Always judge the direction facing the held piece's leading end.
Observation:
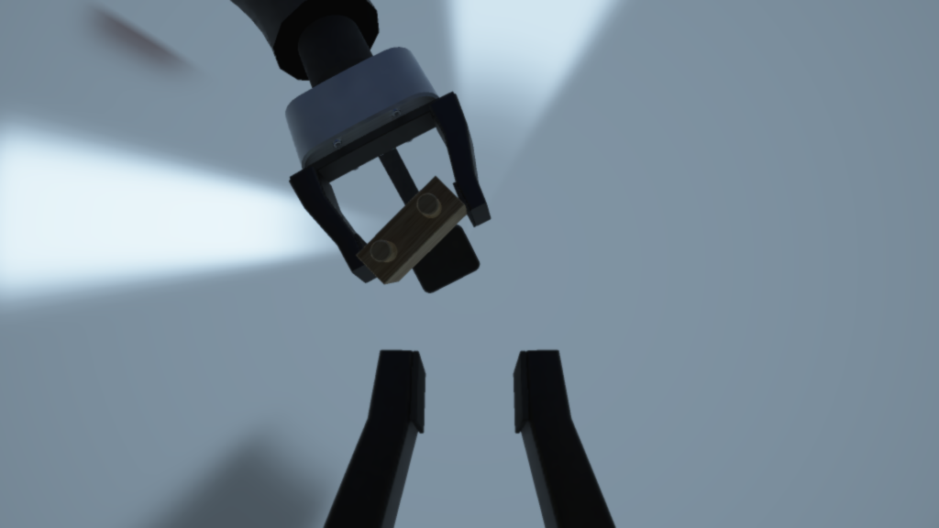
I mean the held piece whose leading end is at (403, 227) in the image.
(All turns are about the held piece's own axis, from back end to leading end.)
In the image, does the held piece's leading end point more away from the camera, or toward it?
toward

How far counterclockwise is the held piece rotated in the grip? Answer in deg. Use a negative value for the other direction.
17.5
